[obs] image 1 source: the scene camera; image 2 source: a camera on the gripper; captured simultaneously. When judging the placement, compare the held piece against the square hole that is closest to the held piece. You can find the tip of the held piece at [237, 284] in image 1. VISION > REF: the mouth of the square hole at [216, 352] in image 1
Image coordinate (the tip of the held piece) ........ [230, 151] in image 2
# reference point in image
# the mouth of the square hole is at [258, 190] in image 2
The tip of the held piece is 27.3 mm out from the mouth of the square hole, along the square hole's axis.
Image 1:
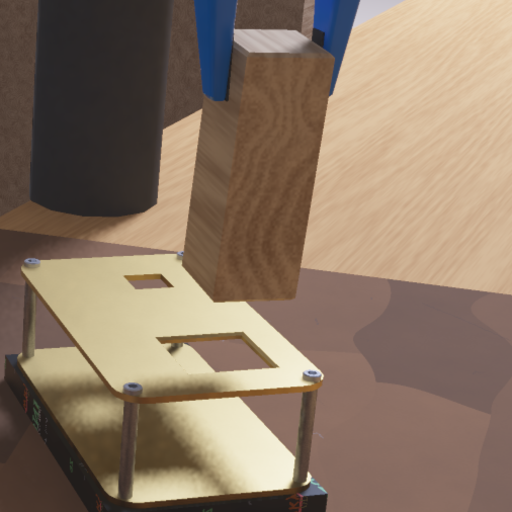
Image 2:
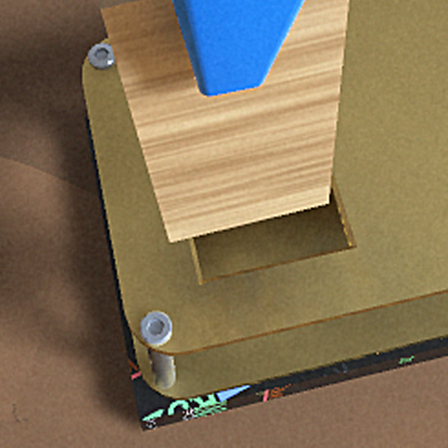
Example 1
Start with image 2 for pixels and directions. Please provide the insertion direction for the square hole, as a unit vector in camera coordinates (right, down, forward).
[0.00, 0.55, 0.84]
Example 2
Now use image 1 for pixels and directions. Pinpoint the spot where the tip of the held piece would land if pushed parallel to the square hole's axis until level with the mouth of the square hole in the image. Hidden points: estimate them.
[230, 359]
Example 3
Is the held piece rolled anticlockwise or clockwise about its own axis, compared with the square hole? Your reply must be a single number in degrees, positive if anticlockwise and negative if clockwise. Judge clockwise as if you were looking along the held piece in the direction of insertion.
0
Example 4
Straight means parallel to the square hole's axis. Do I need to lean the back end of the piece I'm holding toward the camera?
No.
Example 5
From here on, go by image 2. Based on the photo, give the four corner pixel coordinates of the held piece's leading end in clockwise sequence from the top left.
[146, 105], [281, 73], [320, 201], [175, 237]
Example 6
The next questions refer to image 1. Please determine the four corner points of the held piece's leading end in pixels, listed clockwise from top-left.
[185, 270], [259, 268], [290, 300], [214, 302]
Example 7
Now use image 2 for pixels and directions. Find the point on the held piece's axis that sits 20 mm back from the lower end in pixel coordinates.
[225, 105]
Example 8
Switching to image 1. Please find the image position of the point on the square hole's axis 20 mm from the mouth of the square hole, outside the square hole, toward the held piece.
[221, 298]
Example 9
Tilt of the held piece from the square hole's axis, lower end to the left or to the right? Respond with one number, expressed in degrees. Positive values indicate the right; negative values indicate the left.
-3
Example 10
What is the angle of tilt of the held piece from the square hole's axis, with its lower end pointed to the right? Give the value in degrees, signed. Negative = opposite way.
-3
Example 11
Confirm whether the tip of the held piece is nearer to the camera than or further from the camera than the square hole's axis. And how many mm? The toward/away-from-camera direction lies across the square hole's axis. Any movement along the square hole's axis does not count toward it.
nearer, 5 mm
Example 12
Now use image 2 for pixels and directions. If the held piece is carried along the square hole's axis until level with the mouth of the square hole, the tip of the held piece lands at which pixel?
[229, 207]
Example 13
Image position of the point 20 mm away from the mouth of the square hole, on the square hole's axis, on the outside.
[261, 150]
